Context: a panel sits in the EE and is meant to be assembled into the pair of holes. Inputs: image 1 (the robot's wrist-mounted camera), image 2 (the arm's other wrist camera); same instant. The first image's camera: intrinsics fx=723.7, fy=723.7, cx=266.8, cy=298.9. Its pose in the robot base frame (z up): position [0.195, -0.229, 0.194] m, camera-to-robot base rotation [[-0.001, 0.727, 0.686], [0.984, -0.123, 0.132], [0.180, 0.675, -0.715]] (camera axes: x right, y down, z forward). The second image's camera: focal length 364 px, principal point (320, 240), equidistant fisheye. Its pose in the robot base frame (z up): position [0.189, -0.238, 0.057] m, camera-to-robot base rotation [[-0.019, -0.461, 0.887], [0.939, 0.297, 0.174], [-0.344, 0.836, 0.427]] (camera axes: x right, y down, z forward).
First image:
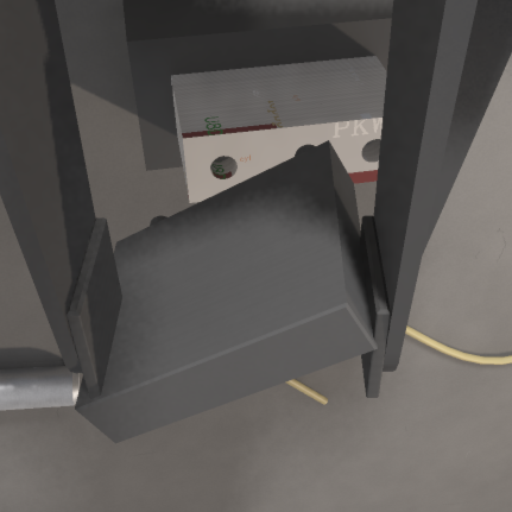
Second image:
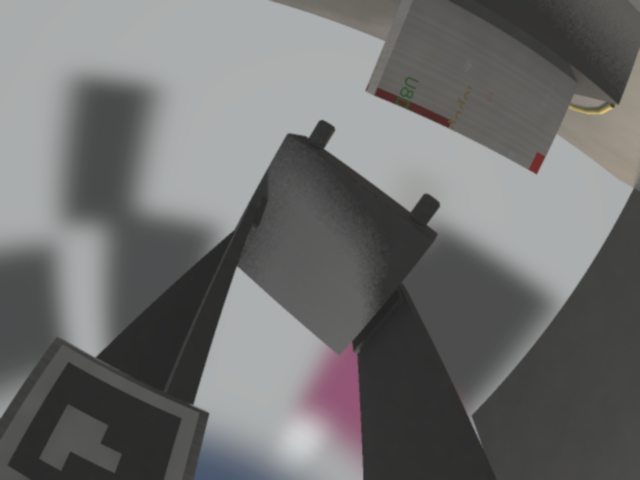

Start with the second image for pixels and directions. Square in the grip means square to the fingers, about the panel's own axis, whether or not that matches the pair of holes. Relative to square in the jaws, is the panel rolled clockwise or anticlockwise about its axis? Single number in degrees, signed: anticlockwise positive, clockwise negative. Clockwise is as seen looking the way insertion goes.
29

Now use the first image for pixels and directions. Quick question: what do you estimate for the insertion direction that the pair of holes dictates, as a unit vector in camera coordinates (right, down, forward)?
[-0.18, -0.68, 0.72]

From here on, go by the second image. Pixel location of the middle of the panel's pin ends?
(379, 158)

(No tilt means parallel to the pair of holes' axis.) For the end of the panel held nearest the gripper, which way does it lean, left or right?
left

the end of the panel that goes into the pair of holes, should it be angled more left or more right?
left

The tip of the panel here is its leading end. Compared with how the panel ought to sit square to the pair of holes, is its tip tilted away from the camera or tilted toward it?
Away from the camera

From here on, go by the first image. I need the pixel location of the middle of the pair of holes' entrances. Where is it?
(300, 159)

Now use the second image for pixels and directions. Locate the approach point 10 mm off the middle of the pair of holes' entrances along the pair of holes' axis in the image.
(439, 162)

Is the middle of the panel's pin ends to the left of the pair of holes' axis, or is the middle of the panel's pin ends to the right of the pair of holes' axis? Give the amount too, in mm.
15 mm left

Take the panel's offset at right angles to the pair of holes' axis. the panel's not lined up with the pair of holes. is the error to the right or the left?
to the left

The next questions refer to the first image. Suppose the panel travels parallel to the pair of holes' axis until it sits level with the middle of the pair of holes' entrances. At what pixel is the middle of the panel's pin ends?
(222, 152)

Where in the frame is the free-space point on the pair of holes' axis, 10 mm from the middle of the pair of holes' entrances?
(310, 184)

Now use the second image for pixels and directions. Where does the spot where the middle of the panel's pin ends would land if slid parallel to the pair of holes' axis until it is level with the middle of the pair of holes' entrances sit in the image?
(401, 106)

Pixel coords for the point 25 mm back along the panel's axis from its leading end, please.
(329, 233)

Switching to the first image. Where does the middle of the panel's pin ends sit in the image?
(232, 190)

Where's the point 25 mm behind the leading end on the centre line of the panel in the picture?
(226, 271)

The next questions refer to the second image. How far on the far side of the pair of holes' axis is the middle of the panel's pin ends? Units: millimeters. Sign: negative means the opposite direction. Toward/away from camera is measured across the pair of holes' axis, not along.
-9

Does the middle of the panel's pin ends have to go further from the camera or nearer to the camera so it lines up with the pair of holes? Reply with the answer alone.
further

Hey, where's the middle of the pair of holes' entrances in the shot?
(454, 130)

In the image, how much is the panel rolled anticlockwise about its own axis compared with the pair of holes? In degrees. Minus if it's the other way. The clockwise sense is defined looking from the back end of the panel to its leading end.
29

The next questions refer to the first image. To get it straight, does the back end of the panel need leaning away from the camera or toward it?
Away from the camera

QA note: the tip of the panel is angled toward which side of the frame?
Right
